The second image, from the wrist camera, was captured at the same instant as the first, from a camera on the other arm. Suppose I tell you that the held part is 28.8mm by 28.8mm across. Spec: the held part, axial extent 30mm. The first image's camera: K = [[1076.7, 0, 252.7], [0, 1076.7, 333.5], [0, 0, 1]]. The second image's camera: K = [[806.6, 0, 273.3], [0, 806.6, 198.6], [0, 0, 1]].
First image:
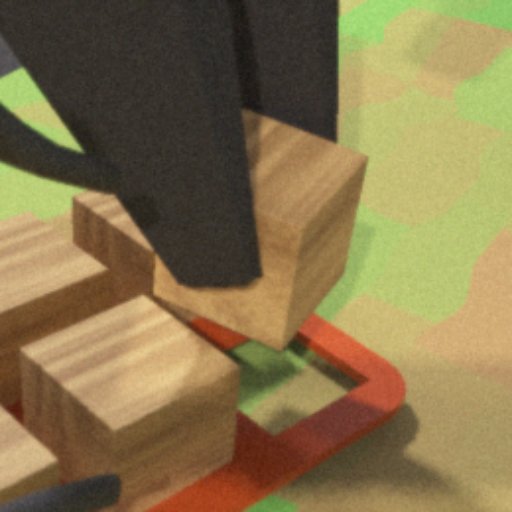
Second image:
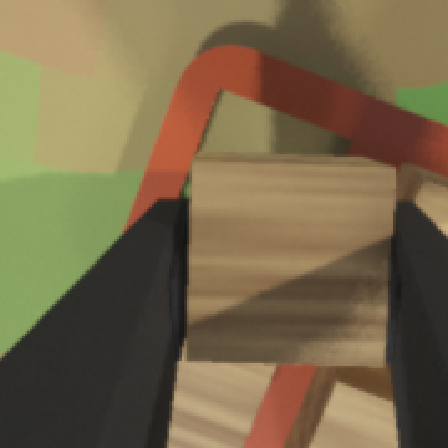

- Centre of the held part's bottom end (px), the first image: (251, 284)
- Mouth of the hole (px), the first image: (275, 371)
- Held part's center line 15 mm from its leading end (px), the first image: (259, 225)
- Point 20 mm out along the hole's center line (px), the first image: (284, 296)
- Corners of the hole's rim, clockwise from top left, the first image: (180, 363), (277, 316), (370, 379), (273, 436)
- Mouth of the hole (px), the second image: (260, 182)
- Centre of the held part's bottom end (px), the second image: (278, 235)
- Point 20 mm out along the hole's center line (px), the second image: (257, 198)
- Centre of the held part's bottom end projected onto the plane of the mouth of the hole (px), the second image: (279, 211)
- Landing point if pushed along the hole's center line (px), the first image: (242, 371)
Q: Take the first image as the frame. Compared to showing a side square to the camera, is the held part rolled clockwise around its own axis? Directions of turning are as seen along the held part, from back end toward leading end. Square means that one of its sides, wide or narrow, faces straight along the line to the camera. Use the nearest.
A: Yes
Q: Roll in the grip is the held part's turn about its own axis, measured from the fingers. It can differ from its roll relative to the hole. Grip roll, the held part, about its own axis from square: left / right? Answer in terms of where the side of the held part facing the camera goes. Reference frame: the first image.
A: Left
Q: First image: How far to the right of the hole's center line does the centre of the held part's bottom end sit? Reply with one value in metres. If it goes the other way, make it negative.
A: -0.0071
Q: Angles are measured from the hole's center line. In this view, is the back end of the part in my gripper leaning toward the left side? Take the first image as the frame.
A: No
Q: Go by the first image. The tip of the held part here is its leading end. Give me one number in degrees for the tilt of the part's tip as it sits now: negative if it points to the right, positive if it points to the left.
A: +2°
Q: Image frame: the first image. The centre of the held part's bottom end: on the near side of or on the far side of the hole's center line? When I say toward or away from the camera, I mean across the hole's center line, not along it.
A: Near side
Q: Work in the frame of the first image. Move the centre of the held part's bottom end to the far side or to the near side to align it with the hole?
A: Far side
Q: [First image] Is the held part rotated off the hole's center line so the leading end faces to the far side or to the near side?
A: Far side
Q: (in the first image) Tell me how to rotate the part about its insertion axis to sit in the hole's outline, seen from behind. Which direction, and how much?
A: Clockwise, 19 degrees
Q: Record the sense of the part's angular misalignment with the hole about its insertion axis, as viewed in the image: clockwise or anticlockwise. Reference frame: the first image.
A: anticlockwise
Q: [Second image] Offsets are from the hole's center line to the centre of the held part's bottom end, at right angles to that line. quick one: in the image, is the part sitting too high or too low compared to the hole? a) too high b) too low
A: b
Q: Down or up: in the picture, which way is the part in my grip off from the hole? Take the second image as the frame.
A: down
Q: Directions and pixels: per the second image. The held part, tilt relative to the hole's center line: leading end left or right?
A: Left
